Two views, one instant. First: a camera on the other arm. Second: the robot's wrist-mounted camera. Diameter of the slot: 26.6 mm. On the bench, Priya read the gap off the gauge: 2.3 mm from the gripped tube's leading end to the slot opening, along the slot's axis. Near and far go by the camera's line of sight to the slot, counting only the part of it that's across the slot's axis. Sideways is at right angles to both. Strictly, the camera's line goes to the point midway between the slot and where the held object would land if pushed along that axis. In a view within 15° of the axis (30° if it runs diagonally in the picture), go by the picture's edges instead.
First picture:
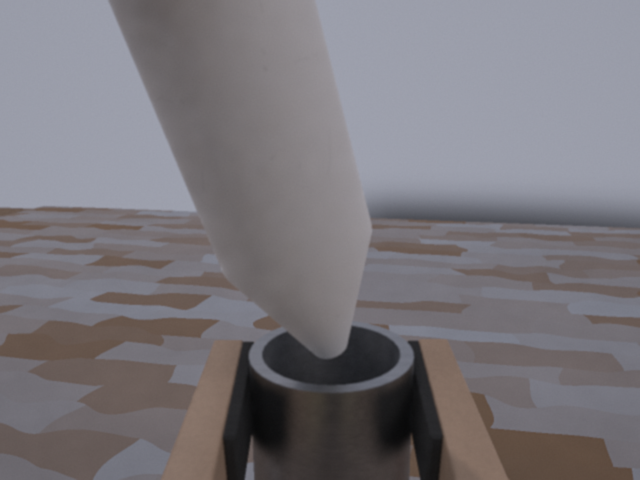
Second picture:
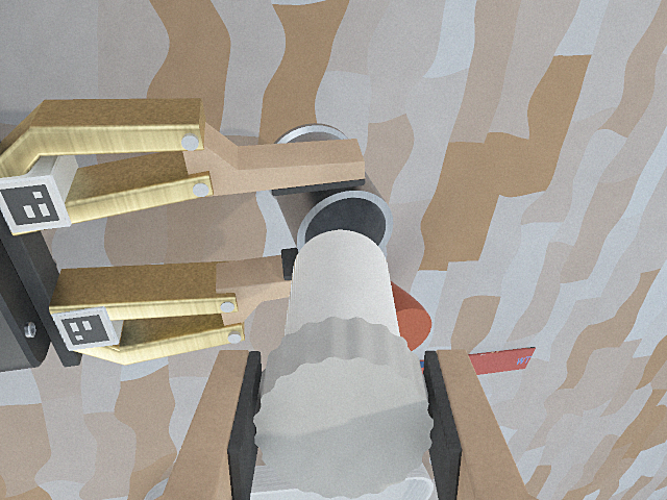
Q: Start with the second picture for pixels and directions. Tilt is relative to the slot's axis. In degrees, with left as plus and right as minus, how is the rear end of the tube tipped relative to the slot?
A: +10°
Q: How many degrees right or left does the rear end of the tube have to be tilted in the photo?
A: 10° right.
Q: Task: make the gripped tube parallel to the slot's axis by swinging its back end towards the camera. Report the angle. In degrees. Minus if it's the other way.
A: -19
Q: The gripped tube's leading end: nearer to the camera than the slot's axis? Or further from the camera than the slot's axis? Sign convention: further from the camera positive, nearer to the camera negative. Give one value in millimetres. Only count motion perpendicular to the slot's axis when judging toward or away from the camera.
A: -1.1
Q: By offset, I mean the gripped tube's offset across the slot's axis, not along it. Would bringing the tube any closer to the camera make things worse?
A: Yes
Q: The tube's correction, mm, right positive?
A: 2.4 mm
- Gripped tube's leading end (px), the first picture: (330, 346)
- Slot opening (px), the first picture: (331, 351)
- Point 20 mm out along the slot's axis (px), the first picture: (330, 251)
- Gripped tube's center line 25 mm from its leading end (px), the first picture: (293, 235)
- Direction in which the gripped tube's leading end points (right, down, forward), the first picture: [0.25, 0.83, 0.50]
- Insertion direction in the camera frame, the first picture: [0.01, 0.97, 0.26]
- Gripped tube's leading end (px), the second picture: (339, 239)
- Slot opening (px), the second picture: (345, 234)
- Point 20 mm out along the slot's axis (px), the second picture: (367, 273)
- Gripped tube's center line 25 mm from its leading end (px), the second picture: (340, 276)
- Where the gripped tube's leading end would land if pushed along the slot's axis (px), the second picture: (337, 235)
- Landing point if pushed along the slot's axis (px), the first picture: (330, 357)
